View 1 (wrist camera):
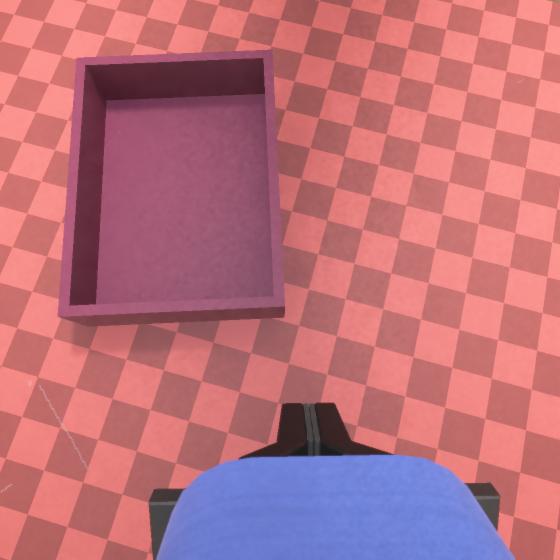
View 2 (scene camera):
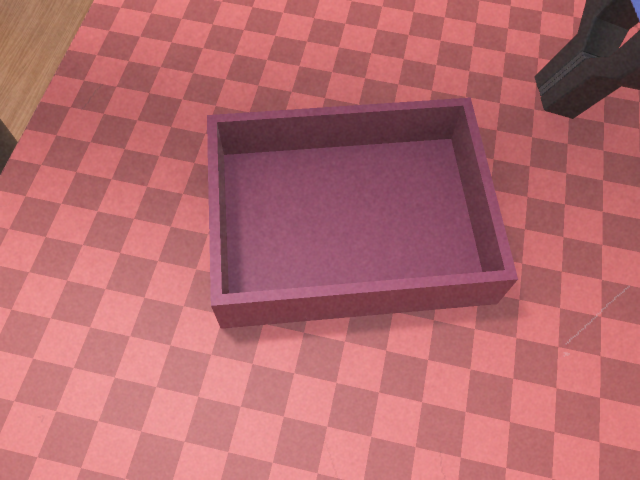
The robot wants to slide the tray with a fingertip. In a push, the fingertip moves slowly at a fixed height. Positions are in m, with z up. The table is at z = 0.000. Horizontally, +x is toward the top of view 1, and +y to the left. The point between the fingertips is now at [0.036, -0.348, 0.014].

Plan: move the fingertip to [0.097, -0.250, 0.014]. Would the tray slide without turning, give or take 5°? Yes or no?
No
